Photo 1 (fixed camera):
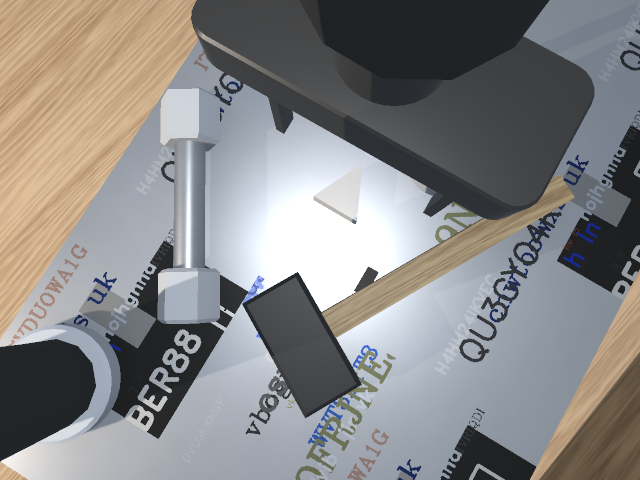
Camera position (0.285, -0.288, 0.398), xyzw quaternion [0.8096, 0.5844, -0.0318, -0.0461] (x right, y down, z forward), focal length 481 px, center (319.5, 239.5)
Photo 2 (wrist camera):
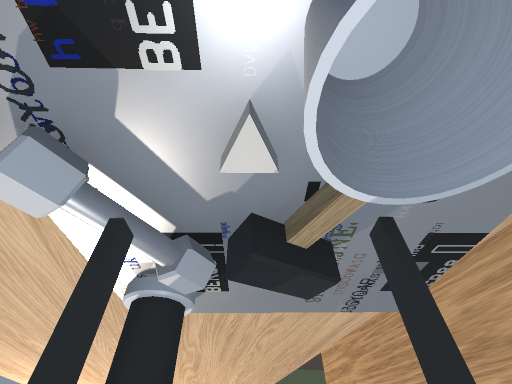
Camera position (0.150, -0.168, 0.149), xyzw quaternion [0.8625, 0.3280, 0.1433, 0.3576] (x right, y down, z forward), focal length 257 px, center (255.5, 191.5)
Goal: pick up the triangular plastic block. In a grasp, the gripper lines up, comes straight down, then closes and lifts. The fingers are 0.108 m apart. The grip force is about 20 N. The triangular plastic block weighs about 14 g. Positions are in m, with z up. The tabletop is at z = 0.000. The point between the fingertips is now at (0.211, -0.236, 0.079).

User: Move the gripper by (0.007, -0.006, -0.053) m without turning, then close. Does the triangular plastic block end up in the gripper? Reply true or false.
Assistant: false

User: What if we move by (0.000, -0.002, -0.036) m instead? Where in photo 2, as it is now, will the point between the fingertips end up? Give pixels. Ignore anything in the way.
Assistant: (249, 173)

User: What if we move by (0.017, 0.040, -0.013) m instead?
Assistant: (344, 172)
